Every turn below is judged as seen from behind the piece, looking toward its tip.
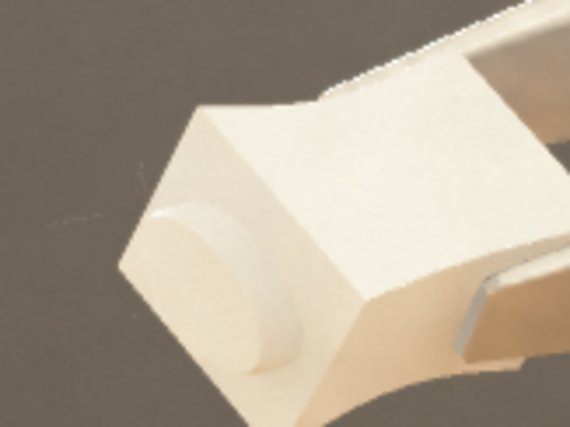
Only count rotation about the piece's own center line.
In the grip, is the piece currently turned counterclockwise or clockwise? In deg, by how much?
5° counterclockwise
